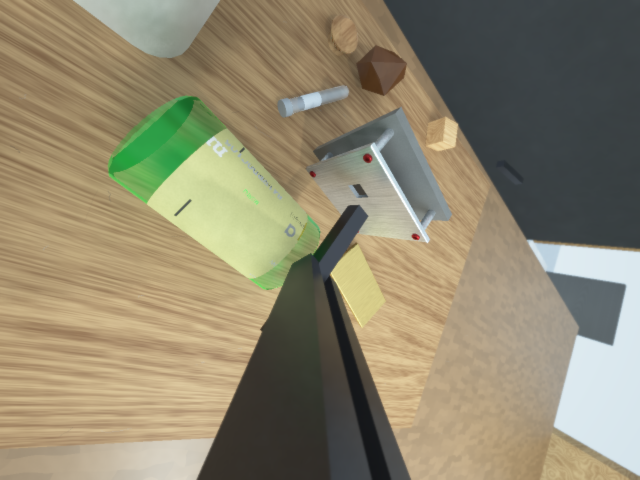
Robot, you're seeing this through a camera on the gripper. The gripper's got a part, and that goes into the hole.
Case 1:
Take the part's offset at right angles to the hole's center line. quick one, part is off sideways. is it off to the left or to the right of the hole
to the right
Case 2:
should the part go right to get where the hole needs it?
no
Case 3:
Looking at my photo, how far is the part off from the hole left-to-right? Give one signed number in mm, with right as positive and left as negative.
+7.4 mm
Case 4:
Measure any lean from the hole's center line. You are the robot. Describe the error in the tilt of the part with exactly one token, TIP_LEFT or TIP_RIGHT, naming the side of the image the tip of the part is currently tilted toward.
TIP_LEFT
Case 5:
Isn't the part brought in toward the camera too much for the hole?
Yes
